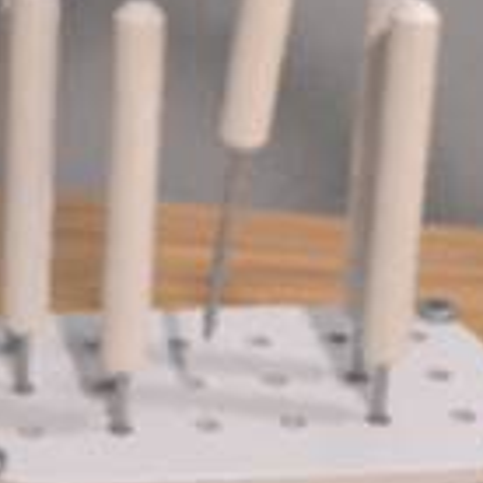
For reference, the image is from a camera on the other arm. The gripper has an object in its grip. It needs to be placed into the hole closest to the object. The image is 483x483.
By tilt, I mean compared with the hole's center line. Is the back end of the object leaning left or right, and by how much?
Right, 6°
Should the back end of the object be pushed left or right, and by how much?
Left, 6°
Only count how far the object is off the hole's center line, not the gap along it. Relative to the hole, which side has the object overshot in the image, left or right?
Left
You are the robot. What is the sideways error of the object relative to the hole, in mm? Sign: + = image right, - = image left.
-1 mm
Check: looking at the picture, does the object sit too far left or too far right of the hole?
Too far left
